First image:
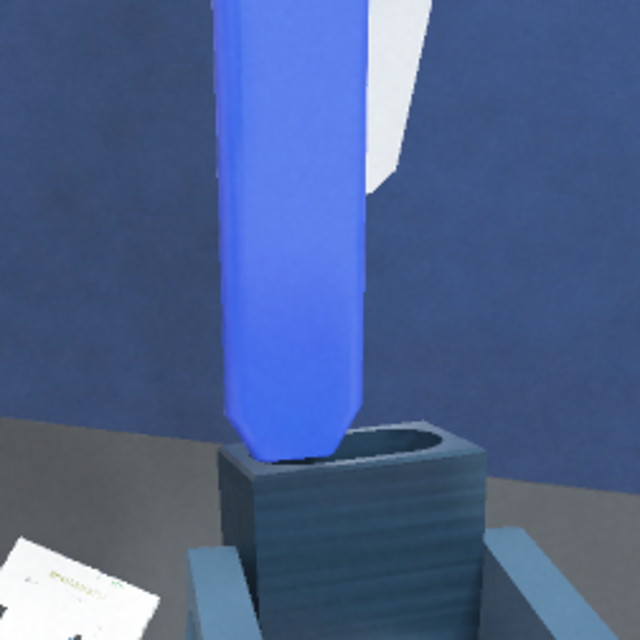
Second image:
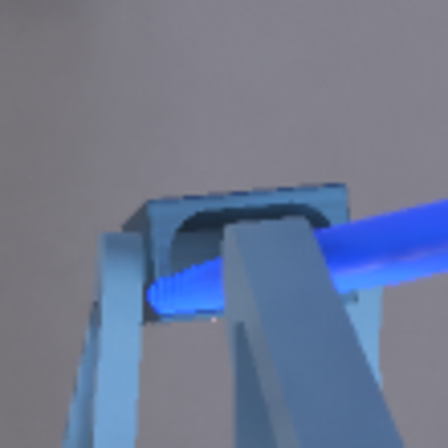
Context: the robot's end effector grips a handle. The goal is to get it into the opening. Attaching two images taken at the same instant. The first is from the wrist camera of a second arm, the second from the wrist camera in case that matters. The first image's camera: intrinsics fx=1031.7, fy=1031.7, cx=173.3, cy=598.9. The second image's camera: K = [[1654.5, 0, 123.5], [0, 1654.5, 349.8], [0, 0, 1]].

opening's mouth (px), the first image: [345, 446]
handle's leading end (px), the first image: [293, 455]
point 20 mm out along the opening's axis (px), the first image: [342, 209]
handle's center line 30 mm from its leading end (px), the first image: [291, 62]
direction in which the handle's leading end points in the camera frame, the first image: [0.05, 0.93, 0.36]
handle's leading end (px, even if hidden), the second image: [200, 293]
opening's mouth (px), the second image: [254, 251]
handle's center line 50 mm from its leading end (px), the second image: [302, 269]
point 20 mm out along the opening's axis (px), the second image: [287, 238]
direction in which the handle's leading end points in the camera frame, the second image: [-0.10, 0.00, 0.99]
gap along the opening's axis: 0.7 mm
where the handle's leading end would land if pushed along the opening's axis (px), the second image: [199, 293]
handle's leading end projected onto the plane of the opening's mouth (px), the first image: [294, 463]
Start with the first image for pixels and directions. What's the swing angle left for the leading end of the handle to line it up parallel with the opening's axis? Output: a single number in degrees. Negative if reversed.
-1.5
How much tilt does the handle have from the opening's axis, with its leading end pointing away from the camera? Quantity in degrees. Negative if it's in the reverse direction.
-0.5
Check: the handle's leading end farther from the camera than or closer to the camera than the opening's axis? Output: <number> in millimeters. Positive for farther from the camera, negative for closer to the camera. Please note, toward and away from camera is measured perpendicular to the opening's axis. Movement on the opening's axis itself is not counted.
-5.6
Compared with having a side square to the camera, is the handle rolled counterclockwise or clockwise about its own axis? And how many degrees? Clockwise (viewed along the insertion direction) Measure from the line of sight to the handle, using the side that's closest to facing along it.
counterclockwise, 17.6°
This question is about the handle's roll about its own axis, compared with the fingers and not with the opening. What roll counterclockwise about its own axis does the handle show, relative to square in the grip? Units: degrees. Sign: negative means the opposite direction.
0.0
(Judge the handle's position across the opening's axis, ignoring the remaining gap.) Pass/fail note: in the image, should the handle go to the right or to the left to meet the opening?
To the right
